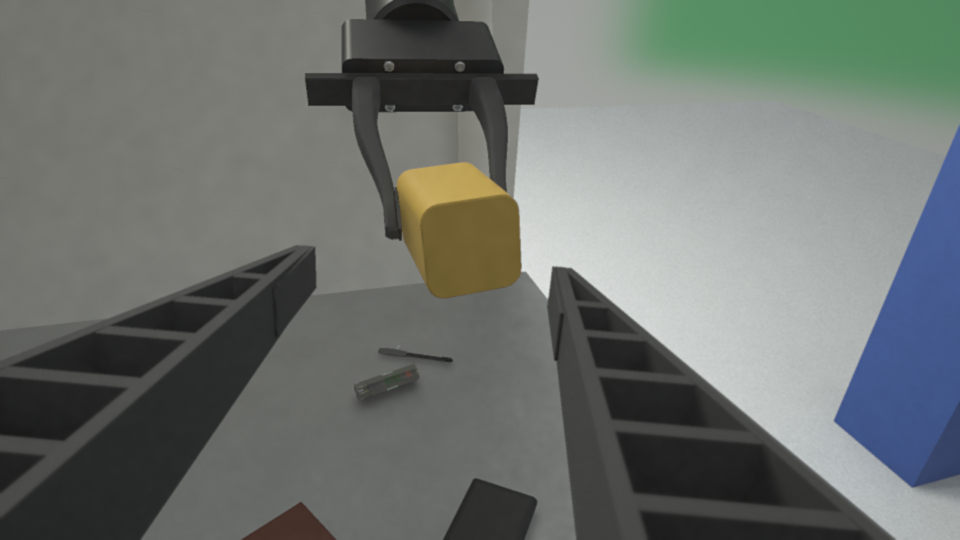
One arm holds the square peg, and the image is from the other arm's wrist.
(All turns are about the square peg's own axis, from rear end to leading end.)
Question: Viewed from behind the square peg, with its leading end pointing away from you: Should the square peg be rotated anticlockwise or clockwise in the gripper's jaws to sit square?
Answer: anticlockwise

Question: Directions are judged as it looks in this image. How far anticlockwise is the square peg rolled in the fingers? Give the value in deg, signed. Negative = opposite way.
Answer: 5.1
